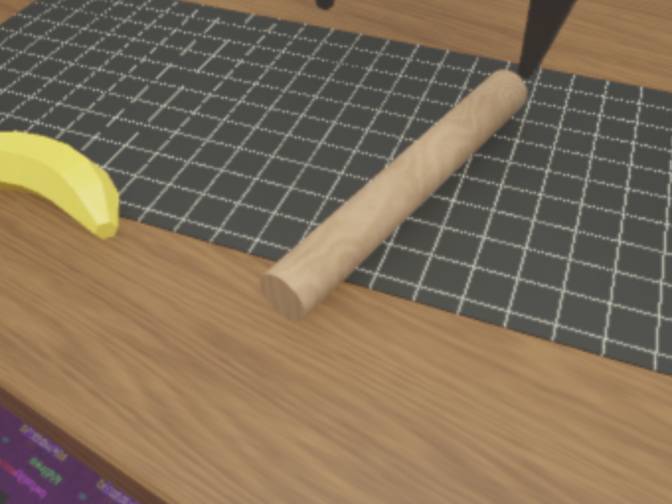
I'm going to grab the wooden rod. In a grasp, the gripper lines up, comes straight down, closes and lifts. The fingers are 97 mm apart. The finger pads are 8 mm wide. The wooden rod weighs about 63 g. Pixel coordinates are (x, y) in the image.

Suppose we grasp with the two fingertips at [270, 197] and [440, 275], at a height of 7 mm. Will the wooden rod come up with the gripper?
Yes.
